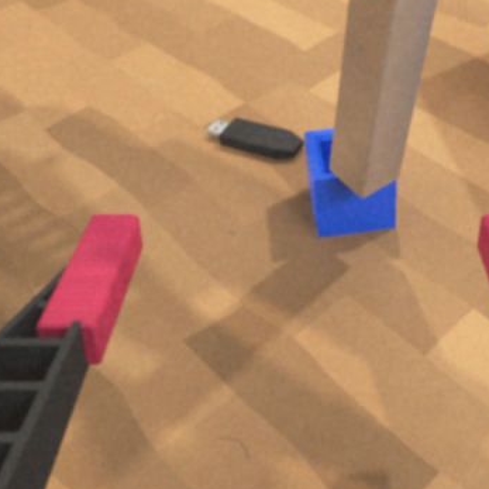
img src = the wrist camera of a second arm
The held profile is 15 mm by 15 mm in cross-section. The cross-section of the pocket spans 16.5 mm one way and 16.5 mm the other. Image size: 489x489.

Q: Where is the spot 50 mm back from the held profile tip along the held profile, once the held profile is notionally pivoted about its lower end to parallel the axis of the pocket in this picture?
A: (360, 14)

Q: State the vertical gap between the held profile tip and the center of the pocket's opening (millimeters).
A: 3.5 mm

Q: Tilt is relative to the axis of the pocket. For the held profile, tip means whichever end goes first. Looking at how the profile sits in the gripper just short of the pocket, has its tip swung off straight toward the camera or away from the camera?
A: Its tip has swung 7° away from the camera.

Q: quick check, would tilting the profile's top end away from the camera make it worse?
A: no

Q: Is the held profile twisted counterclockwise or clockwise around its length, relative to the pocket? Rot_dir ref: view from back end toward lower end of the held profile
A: Counterclockwise

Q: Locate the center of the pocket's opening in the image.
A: (348, 150)

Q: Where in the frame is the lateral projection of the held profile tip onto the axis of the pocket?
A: (348, 141)

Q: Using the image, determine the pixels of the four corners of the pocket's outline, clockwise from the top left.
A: (318, 137), (370, 131), (380, 163), (325, 170)

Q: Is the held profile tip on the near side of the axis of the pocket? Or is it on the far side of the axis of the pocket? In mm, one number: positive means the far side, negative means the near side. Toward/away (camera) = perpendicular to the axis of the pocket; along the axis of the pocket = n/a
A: -15.1

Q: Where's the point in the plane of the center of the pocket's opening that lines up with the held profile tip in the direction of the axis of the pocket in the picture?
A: (364, 181)

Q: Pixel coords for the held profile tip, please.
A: (364, 172)

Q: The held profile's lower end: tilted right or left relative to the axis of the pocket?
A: Left

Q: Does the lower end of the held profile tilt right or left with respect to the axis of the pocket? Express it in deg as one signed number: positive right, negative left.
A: -7

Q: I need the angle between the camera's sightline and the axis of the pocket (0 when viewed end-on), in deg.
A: 52°
